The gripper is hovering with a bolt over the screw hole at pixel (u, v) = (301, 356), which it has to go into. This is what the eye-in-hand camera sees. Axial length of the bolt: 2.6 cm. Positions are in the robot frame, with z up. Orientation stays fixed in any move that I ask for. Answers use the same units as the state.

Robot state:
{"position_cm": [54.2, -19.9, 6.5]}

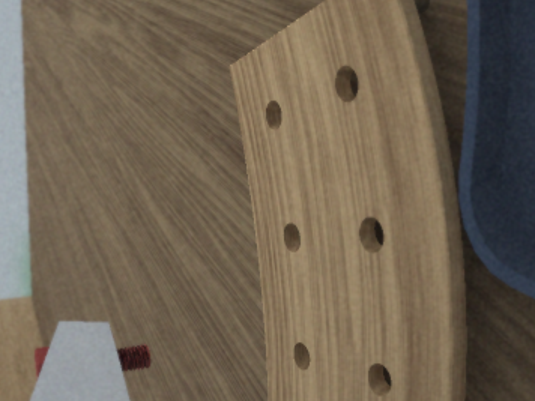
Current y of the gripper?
-19.9 cm
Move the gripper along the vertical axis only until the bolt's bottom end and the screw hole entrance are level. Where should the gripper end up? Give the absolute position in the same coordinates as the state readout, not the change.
[54.2, -19.9, 2.8]
